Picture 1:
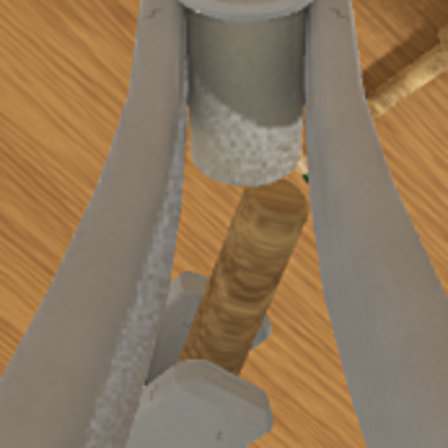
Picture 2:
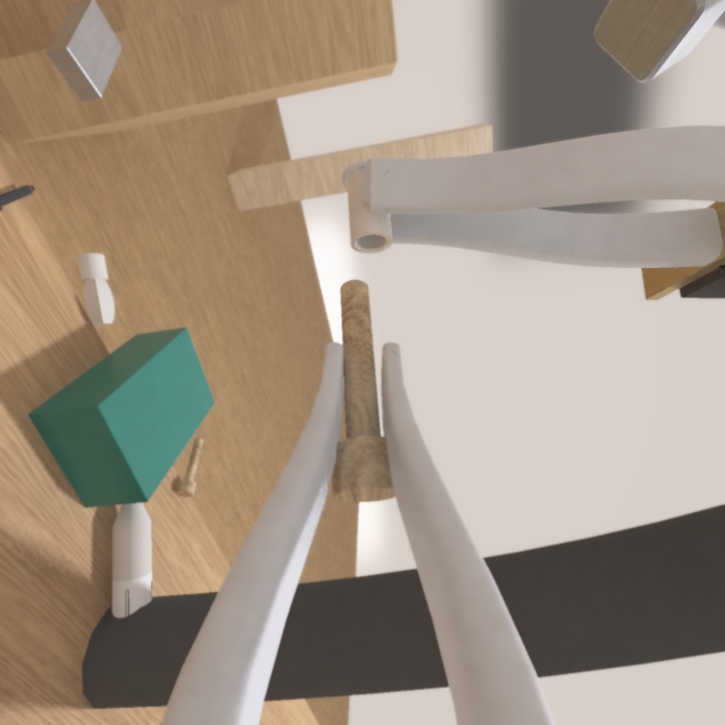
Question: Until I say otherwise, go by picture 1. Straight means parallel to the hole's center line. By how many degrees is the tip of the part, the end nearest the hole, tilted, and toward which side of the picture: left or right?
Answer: 17° to the right

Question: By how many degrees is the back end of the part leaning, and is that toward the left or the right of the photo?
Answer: 17°, toward the left.

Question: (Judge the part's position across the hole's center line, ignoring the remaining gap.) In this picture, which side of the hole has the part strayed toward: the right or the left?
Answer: It has strayed toward the right.

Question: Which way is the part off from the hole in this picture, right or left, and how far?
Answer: Right, 4.1 mm

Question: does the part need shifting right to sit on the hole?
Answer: no

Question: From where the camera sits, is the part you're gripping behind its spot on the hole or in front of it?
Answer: Behind
